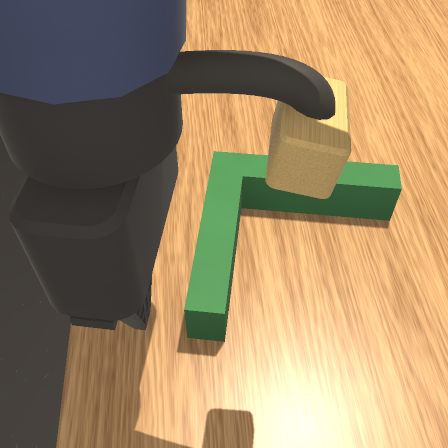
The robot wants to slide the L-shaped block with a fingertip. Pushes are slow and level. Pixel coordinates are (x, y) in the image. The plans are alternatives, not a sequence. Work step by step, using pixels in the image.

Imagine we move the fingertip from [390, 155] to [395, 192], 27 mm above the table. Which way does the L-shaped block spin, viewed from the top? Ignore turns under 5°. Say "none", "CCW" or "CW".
Center of mass: [265, 214]
Looking along the push, its line passes 90 mm left of the center of mass.
Pushing on the left turns it clockwise.
Answer: CW

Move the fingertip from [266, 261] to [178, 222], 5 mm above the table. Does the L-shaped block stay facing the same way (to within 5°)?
Center of mass: [265, 214]
Looking along the push, its line passes 28 mm left of the center of mass.
Pushing on the left turns it clockwise.
Answer: No

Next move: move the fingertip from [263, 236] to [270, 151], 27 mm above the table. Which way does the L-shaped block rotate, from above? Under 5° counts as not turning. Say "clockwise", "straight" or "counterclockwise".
Center of mass: [265, 214]
The line of the push goes through the center of mass.
That leaves almost no lever to turn it.
Answer: straight
